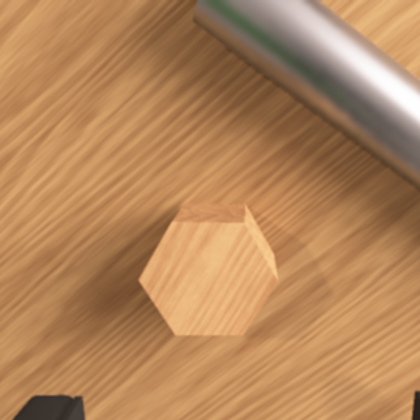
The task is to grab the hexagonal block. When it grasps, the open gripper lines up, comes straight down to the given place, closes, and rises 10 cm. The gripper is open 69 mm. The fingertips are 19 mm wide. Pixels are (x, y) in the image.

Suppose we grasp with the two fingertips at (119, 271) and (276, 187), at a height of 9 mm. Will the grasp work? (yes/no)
yes
